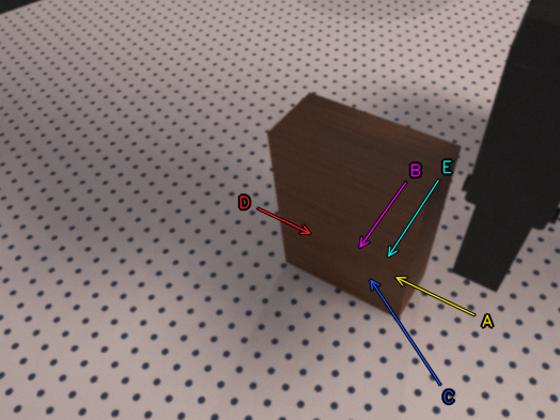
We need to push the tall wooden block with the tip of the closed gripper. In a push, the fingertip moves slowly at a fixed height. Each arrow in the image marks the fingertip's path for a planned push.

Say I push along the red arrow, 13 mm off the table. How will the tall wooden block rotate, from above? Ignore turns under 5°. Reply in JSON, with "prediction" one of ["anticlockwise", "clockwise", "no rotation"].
{"prediction": "no rotation"}
